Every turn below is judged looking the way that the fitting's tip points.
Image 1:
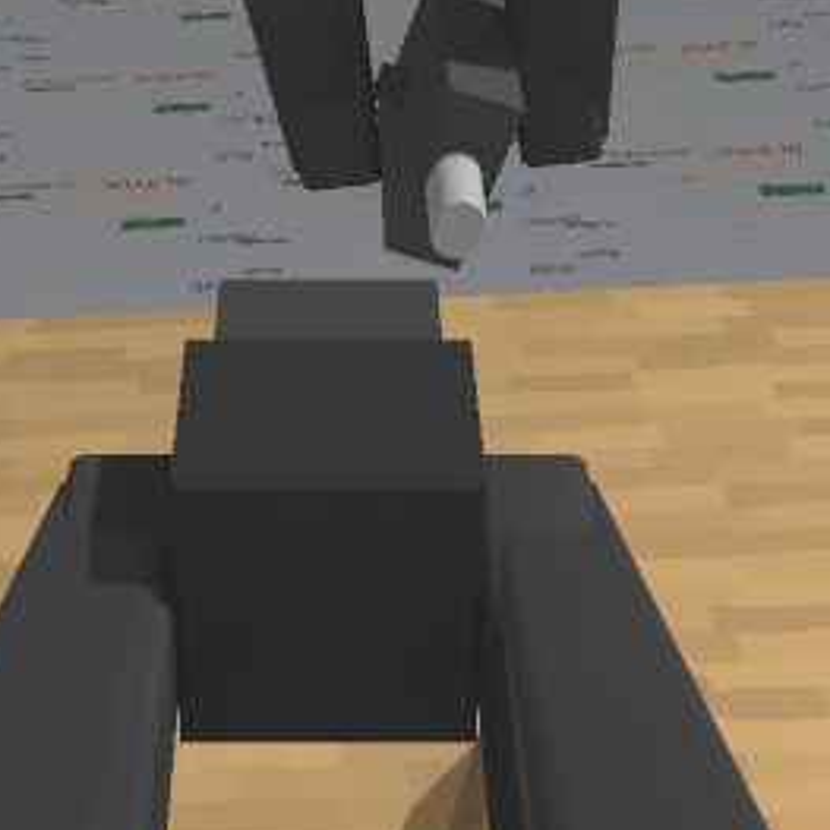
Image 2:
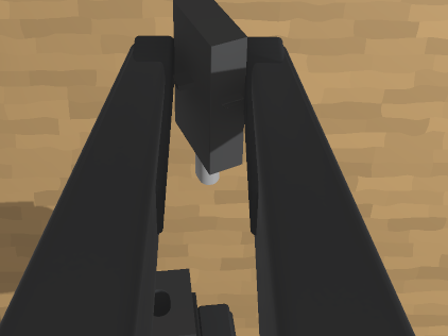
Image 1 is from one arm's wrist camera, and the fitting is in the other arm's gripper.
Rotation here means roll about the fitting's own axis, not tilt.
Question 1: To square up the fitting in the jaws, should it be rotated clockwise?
Yes
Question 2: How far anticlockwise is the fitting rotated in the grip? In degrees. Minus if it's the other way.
26
